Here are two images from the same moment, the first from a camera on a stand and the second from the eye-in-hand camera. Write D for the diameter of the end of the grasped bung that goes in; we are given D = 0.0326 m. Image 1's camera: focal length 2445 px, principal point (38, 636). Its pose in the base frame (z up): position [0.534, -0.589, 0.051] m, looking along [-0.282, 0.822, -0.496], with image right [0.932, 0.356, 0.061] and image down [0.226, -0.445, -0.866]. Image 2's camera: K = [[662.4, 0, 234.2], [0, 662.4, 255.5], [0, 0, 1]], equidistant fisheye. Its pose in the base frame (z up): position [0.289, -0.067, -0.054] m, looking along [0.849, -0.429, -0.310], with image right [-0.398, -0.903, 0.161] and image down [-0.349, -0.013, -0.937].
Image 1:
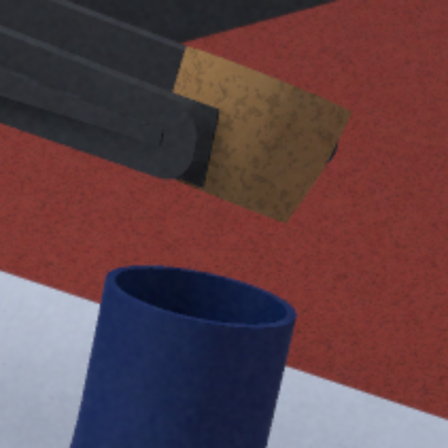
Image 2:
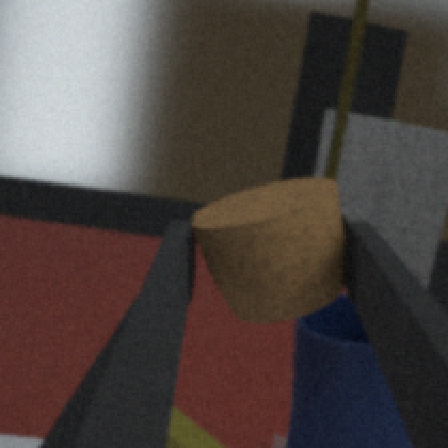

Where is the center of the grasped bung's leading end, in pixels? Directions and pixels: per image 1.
(222, 198)
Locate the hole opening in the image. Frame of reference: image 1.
(201, 295)
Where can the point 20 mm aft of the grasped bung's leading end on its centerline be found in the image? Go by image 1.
(260, 100)
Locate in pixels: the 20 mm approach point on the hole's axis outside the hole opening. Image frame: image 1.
(223, 191)
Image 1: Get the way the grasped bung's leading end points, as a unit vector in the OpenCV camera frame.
[-0.36, 0.91, 0.20]
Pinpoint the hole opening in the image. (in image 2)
(362, 318)
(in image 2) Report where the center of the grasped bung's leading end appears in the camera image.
(287, 297)
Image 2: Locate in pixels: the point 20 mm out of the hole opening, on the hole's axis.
(367, 247)
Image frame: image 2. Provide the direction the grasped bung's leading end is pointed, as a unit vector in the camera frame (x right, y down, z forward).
[0.26, 0.92, 0.28]
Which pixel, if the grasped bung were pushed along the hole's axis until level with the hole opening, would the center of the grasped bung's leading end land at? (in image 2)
(286, 345)
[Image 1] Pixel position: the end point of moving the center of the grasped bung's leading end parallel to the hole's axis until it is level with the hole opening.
(208, 260)
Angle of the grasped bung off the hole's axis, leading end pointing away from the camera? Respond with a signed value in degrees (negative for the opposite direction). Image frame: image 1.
-12
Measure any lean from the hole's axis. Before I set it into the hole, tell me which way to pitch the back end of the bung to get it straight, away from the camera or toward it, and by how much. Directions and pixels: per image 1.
Toward the camera by 12°
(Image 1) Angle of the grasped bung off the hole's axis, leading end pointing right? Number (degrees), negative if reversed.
-10
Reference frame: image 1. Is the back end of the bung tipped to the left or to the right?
right
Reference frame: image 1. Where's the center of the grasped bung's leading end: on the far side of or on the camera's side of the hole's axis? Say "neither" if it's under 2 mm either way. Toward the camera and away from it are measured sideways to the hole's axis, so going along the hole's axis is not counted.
Far side
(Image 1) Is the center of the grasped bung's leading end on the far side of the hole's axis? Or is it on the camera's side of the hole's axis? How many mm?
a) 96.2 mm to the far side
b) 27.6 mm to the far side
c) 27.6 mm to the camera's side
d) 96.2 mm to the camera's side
b
